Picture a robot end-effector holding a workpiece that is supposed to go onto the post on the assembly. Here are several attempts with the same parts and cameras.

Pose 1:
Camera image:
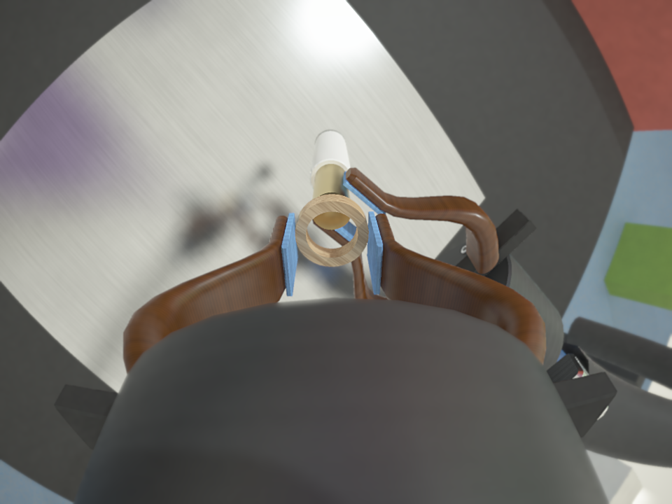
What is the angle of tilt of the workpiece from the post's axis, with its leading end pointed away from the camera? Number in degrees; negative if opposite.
0
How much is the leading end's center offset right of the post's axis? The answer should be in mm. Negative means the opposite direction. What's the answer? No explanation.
-0.1
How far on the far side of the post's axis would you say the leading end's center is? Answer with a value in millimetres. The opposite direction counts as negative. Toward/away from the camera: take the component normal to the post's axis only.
0.3
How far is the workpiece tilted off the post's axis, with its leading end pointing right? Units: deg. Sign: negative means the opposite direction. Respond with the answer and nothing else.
0
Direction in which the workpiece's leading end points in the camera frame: [-0.03, -0.52, 0.86]

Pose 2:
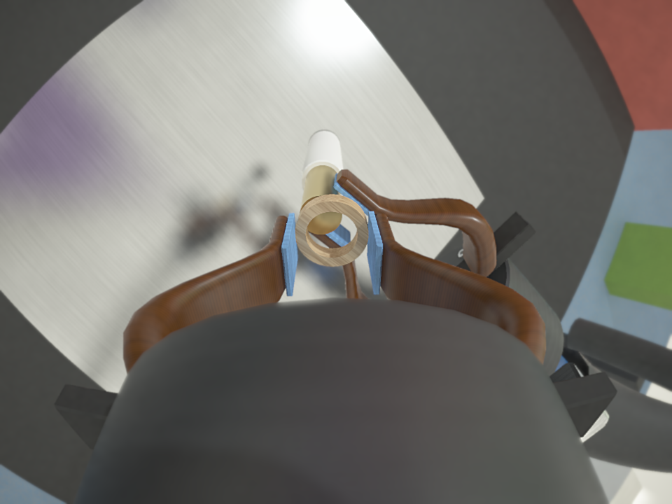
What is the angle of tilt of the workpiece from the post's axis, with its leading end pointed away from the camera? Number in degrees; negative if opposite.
0
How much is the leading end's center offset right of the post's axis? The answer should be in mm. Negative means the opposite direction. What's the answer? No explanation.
3.8
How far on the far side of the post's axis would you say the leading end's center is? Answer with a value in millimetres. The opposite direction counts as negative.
1.1
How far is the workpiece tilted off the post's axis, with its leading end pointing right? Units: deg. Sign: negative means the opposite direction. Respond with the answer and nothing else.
3
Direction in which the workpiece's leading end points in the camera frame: [0.02, -0.52, 0.85]

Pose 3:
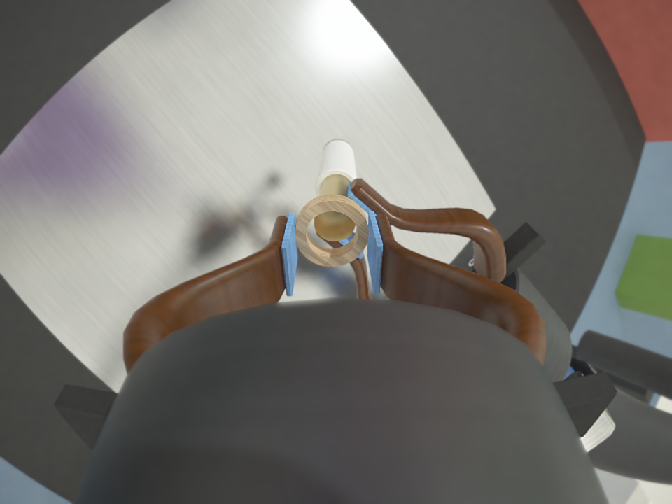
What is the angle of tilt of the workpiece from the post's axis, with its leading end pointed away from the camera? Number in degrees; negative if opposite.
0
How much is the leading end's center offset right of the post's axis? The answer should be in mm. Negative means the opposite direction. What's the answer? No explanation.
-0.9
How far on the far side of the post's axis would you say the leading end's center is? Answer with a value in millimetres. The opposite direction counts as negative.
-1.9
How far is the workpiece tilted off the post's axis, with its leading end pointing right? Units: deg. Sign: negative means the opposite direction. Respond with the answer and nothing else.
-2
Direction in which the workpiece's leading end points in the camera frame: [-0.03, -0.50, 0.86]

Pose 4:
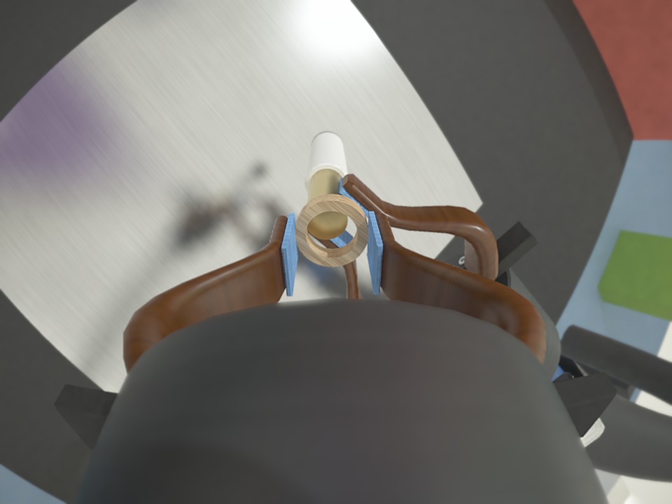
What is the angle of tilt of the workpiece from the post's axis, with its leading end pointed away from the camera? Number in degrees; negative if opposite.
1
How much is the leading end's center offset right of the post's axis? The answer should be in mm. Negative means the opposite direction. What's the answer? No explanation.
1.9
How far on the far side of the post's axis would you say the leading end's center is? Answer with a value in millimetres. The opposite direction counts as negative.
0.1
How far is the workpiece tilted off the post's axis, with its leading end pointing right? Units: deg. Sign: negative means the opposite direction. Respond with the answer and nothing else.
2
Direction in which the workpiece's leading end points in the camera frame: [0.00, -0.50, 0.87]

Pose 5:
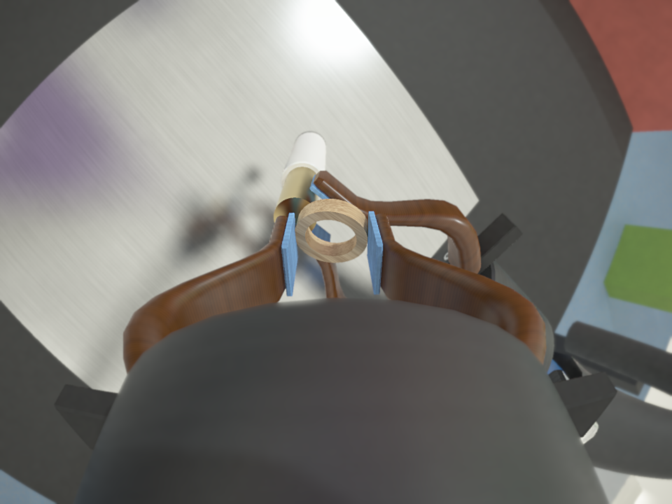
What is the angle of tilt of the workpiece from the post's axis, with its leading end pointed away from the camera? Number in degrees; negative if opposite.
-19
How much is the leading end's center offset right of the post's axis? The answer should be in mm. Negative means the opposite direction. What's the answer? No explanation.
12.4
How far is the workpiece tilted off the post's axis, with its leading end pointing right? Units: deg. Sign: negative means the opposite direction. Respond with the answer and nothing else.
6
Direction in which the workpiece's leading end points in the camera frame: [0.11, -0.75, 0.65]

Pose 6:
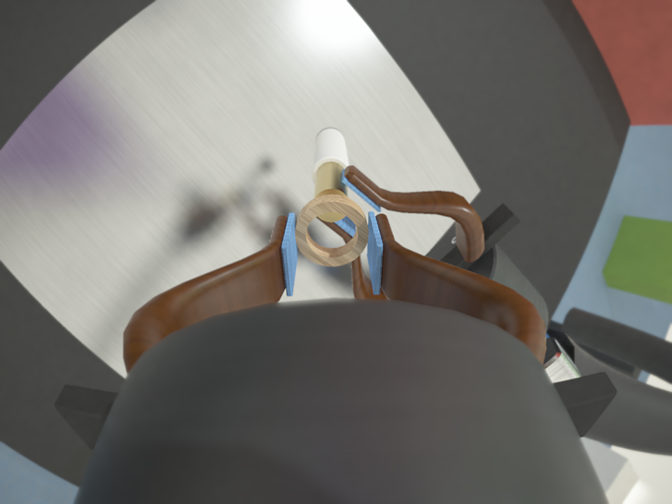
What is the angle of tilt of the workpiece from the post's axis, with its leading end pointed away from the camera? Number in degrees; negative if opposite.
0
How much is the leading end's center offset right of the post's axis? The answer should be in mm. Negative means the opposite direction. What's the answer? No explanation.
0.0
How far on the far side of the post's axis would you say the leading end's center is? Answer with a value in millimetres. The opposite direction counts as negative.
-4.3
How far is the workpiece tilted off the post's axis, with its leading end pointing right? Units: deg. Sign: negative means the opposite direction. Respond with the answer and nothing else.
0
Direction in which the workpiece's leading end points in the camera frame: [-0.03, -0.54, 0.84]

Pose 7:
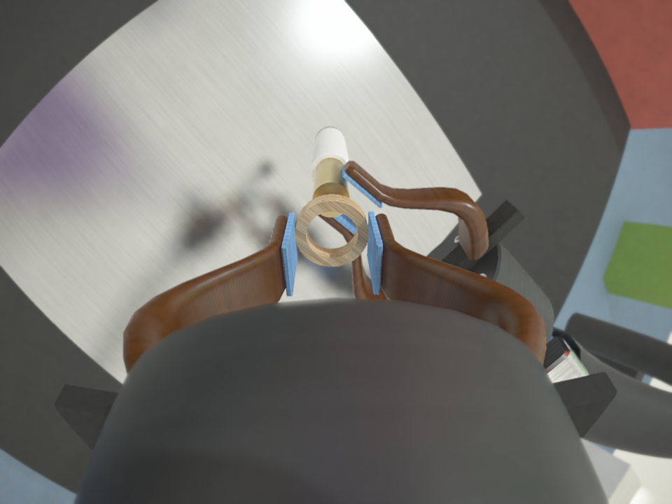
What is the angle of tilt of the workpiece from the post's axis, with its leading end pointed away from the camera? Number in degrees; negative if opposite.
0
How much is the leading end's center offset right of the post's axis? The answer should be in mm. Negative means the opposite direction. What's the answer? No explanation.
0.0
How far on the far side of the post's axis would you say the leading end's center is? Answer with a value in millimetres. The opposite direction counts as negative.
0.0
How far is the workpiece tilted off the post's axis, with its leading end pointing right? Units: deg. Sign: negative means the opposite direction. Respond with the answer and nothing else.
0
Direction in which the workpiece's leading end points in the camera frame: [-0.03, -0.52, 0.86]

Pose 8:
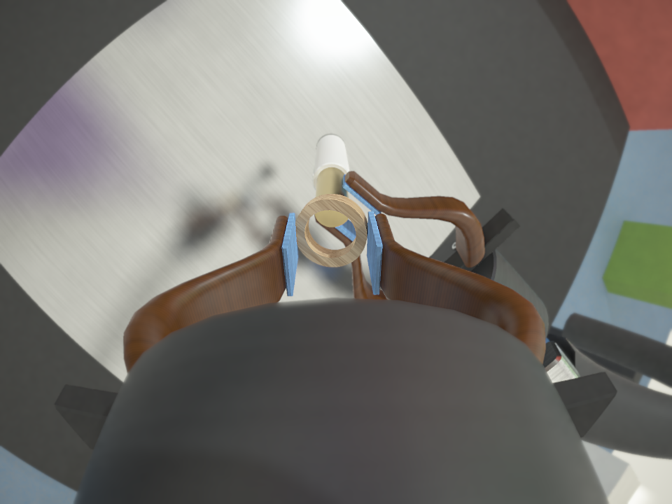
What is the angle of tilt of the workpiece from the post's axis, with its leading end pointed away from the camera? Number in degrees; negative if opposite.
4
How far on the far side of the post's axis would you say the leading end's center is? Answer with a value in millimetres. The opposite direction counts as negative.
-5.7
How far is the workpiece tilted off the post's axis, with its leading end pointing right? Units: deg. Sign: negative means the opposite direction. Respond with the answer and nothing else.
9
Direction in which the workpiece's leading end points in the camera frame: [0.14, -0.45, 0.88]
